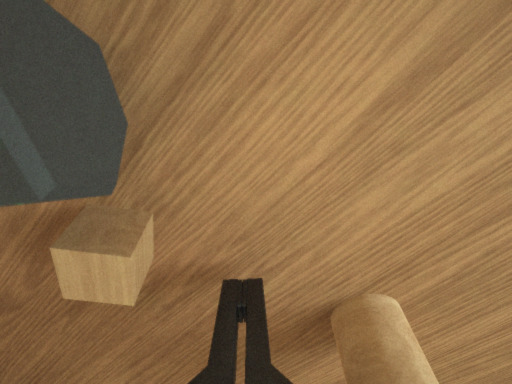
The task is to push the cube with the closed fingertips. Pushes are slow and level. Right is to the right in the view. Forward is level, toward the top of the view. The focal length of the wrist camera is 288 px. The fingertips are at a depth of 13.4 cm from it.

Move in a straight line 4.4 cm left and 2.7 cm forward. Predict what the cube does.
It slides, and turns counterclockwise by about 20° (seen from above).

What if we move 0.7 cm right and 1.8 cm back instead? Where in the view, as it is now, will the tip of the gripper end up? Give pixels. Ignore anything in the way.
[258, 311]

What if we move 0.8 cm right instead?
[261, 287]

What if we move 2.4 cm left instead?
[192, 287]
